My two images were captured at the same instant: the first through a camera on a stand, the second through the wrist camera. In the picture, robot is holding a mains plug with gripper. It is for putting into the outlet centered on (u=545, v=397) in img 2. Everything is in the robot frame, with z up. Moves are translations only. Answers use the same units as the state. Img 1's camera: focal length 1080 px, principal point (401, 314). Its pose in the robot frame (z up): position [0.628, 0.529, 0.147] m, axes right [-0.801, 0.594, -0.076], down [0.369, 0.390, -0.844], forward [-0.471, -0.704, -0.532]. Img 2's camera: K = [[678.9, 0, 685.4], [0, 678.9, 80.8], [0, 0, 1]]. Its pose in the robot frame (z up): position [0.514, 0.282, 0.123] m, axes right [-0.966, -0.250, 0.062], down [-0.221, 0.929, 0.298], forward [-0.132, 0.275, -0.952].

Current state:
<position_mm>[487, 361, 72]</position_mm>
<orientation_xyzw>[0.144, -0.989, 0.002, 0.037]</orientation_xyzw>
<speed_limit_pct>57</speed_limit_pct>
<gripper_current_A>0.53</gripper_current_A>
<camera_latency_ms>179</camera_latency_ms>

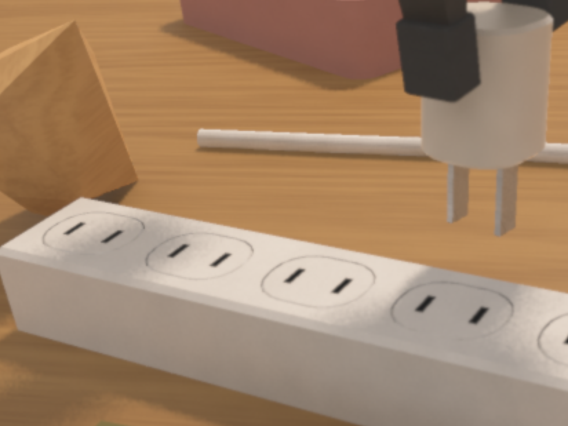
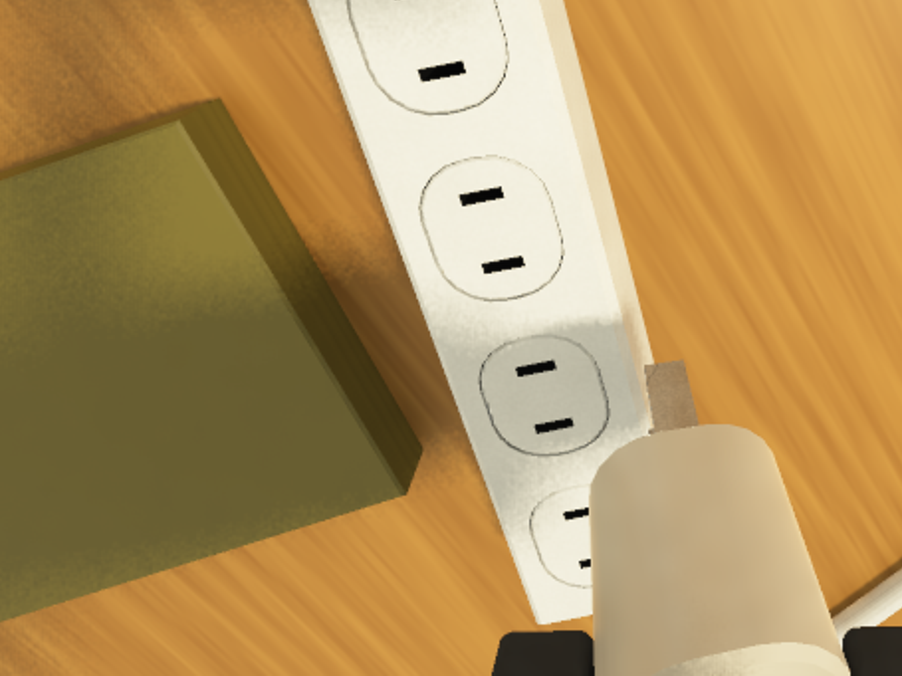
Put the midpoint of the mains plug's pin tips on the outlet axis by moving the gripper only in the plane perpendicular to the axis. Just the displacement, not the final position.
[19, 12, 0]
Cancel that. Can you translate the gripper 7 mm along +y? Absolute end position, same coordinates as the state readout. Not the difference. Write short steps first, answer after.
Now at [487, 361, 72]
Move by [0, 7, 0]
x: 487 + 0 = 487
y: 361 + 7 = 368
z: 72 + 0 = 72
=> [487, 368, 72]
